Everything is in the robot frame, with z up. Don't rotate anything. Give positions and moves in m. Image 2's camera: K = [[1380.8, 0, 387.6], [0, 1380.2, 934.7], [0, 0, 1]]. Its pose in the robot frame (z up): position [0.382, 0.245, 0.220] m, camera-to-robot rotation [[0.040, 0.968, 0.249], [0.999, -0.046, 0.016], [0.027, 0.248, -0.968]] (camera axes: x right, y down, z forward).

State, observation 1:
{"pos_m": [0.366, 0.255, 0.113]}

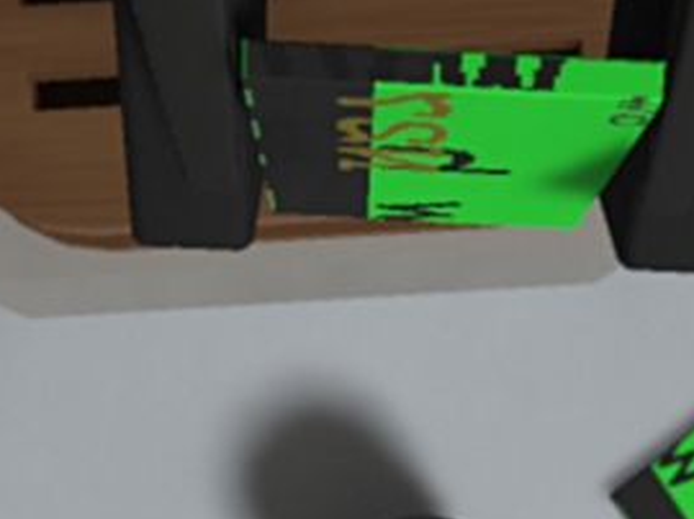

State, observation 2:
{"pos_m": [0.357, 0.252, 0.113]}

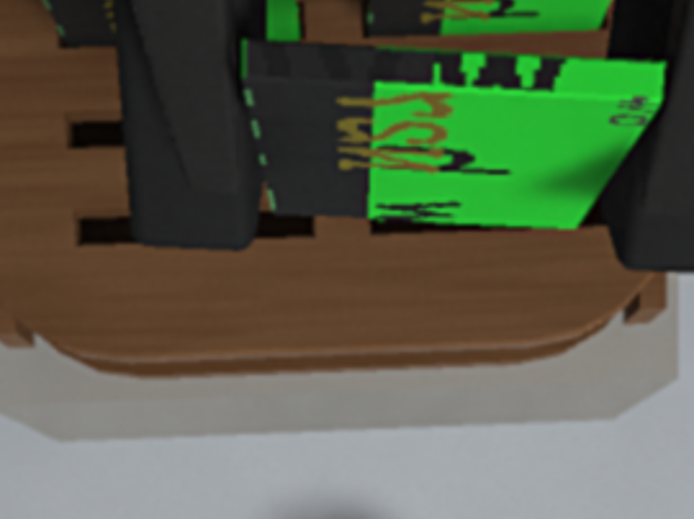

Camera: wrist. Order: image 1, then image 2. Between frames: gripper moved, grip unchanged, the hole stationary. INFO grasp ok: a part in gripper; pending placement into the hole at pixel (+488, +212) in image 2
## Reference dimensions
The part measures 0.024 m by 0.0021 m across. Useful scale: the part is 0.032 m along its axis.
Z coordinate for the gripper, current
0.113 m
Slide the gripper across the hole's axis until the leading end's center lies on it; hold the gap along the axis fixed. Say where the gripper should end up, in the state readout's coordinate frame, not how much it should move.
[0.348, 0.261, 0.113]
